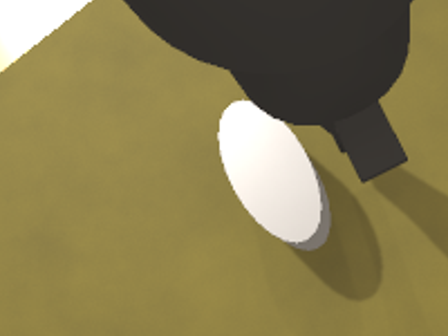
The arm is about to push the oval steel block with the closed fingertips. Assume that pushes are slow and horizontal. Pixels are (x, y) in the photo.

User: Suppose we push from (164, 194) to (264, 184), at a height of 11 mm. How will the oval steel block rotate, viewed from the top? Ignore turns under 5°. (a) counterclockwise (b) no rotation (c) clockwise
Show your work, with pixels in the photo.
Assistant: In the photo, it goes mostly right.
The center of mass is at (277, 179). Projected to the push's height, it's at (281, 182).
The push's line passes through the center of mass.
Pushing right, through the center of mass, slides it with almost no turn.
Answer: b
